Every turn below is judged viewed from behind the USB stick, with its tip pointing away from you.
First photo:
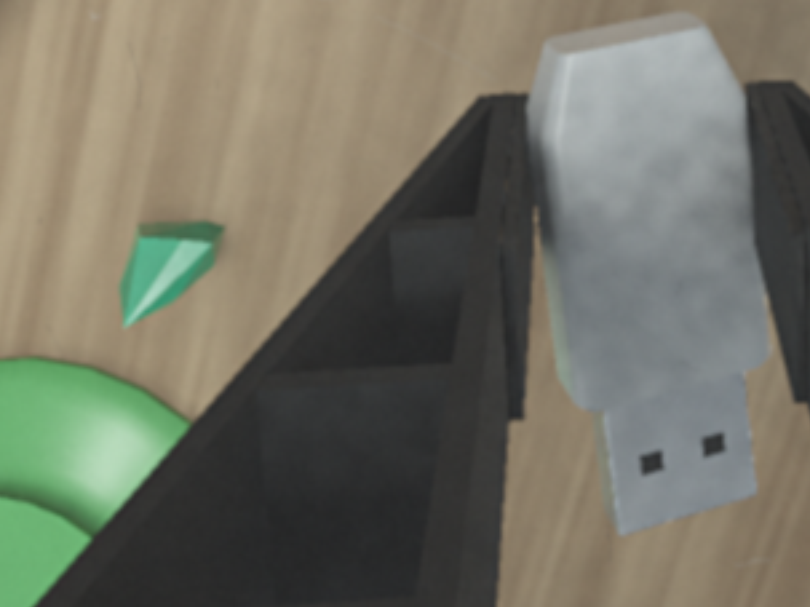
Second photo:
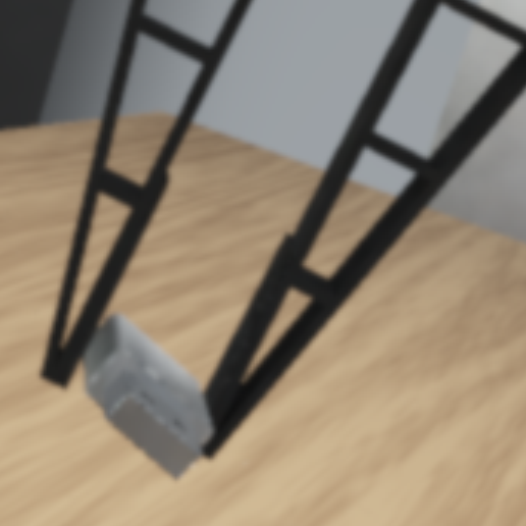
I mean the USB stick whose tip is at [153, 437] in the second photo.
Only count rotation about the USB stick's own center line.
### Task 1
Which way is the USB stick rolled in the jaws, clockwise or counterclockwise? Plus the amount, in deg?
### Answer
16 deg counterclockwise
